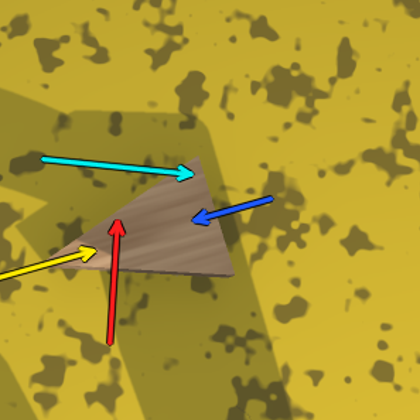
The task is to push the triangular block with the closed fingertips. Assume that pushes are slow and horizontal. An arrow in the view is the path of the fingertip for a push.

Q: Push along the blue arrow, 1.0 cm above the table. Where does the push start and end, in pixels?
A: From [271, 198] to [195, 220]

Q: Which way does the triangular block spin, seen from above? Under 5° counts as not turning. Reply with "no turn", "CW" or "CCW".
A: no turn
